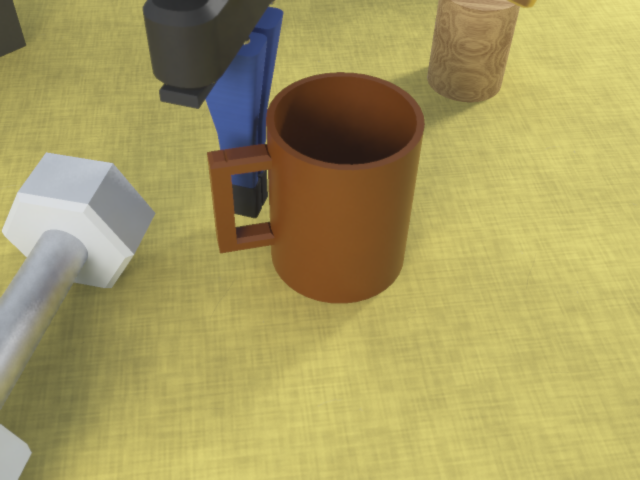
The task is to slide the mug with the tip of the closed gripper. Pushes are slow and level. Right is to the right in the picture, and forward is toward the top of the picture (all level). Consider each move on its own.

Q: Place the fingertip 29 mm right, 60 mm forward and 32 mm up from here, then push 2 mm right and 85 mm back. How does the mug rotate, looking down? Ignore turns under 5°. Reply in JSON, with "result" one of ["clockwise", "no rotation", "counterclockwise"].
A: {"result": "counterclockwise"}

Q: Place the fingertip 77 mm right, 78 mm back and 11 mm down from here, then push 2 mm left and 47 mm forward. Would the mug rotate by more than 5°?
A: Yes.

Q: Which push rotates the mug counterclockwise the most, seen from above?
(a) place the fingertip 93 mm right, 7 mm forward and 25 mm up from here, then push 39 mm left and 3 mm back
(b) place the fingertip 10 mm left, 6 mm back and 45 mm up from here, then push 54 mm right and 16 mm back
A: (a)
